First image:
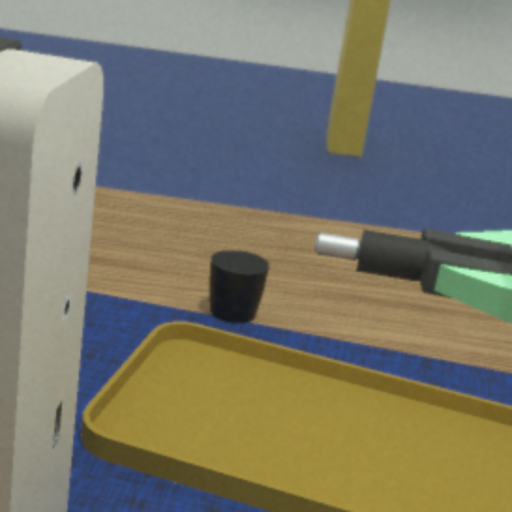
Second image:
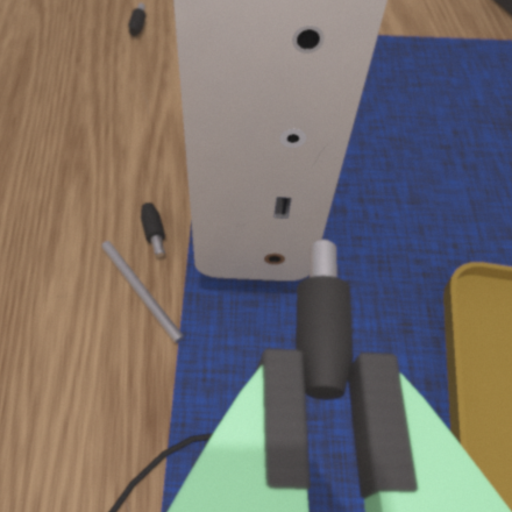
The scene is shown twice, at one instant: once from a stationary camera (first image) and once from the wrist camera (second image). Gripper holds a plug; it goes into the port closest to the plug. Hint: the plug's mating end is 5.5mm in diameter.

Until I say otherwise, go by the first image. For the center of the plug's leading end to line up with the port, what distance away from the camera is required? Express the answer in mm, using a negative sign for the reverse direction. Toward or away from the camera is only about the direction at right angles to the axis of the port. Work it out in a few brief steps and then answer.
The first image: tip at (315, 242), port at (77, 178)
The second image: tip at (322, 245), port at (308, 39)
Let g be the gap along the axis, d the offset away from the first image's camera, and s the offset downward in the first image
s ≈ 5.2 mm
In the first image it looks 60.9 mm out along the axis: 0.96 g + 0.27 d = 60.9
In the second image it looks 0.5 mm across the axis (right is positive): 0.86 d - 0.52 s = 0.5
Solving: g = 62.4 mm, d = 3.7 mm
Answer: -3.7
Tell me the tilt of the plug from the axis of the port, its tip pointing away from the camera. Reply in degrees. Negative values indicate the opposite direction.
3
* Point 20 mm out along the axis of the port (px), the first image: (153, 192)
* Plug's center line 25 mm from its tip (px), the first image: (417, 260)
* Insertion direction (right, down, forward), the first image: [-0.97, -0.18, 0.14]
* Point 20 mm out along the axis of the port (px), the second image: (311, 89)
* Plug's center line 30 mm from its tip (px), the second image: (324, 380)
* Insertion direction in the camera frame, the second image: [0.04, -0.83, 0.56]
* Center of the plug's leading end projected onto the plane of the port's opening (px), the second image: (311, 59)
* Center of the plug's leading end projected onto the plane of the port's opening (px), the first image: (77, 199)
